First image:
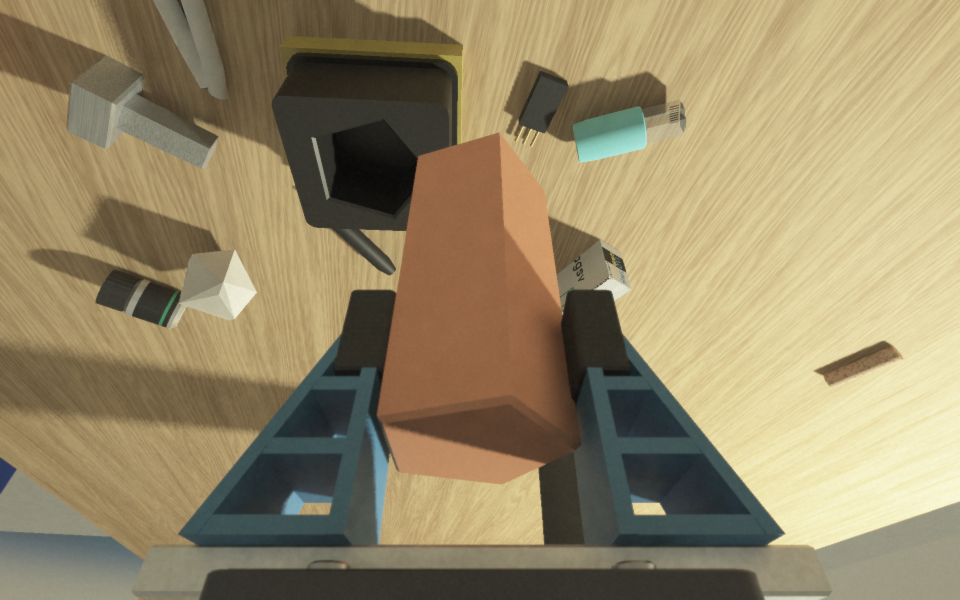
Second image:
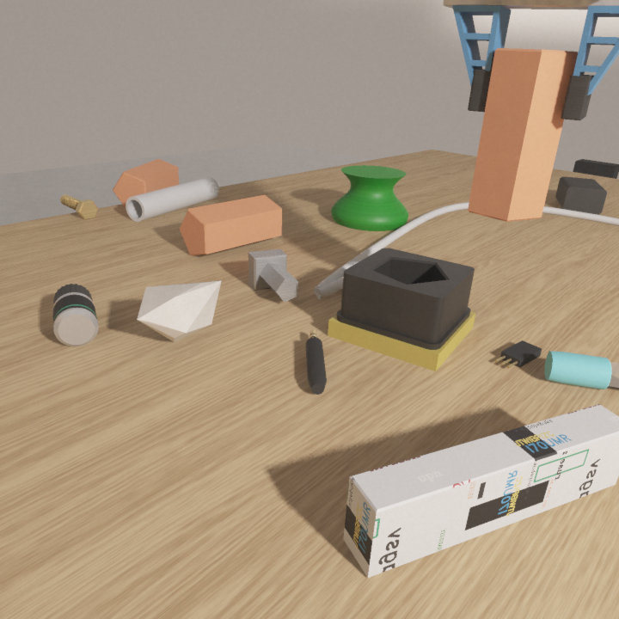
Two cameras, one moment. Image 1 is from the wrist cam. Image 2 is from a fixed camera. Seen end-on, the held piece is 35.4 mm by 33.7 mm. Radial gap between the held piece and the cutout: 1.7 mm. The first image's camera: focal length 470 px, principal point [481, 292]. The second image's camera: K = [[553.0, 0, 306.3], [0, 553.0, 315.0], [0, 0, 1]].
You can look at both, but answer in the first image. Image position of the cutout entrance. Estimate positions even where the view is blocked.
[370, 172]
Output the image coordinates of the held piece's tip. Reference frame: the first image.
[476, 188]
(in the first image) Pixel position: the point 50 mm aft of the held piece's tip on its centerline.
[475, 335]
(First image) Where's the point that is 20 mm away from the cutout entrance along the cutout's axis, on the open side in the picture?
[360, 208]
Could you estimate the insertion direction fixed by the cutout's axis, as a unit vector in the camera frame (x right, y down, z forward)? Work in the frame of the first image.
[0.00, -0.75, 0.66]
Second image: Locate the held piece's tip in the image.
[502, 212]
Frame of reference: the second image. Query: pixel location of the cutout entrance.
[410, 270]
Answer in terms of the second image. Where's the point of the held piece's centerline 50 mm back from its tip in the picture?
[523, 108]
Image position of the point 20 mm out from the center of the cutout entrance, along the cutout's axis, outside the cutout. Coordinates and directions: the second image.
[415, 234]
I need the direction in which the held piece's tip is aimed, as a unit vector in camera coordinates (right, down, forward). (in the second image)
[-0.04, 0.90, 0.43]
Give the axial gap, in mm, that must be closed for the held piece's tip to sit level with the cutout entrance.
34.2 mm
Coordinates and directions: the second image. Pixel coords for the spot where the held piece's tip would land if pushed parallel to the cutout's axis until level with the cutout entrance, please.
[489, 275]
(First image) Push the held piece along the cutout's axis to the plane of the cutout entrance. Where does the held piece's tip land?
[477, 125]
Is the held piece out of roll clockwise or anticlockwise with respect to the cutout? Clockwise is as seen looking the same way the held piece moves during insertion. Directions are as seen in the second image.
anticlockwise
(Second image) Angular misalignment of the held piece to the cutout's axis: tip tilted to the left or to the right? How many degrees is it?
0°
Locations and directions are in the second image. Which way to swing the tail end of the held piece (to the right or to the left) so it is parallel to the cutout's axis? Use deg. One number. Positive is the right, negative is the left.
0
